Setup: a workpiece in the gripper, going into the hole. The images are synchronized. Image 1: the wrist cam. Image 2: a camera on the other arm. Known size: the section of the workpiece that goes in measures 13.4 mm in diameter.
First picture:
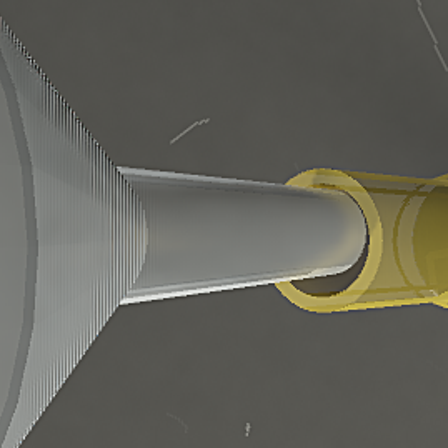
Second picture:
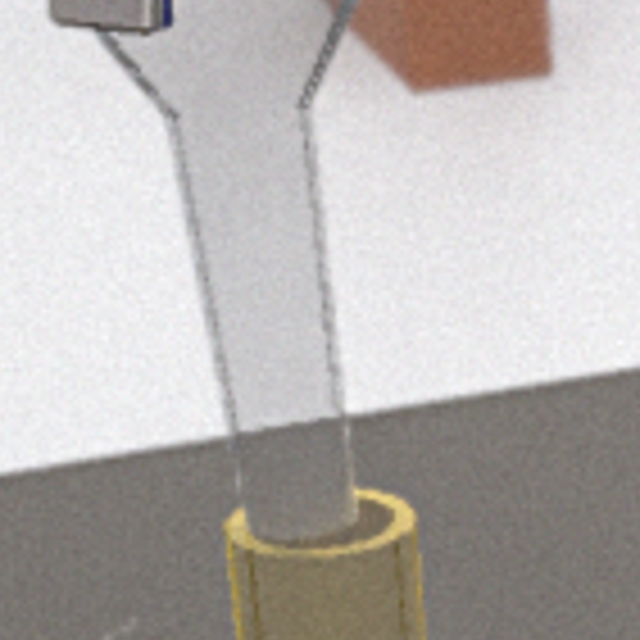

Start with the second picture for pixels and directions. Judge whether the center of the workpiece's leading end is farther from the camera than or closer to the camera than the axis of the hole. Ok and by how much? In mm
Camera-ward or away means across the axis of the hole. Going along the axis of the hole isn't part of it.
0.5 mm closer

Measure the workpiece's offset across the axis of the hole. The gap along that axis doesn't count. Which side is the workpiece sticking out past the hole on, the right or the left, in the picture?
left

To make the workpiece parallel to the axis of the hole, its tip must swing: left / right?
left

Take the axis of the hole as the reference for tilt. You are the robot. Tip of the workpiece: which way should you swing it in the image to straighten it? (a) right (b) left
b

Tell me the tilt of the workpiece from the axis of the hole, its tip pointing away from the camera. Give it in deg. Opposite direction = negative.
-2.1

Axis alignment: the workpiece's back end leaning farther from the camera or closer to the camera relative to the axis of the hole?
farther
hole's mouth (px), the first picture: (321, 240)
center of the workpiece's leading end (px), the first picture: (328, 232)
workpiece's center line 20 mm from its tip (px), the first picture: (227, 233)
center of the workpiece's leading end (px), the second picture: (302, 520)
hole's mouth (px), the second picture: (320, 521)
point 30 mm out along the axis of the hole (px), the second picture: (291, 220)
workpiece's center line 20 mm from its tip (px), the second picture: (270, 320)
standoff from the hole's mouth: 0.5 mm
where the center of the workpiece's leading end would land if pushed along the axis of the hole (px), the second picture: (302, 524)
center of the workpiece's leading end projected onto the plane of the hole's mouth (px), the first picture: (331, 232)
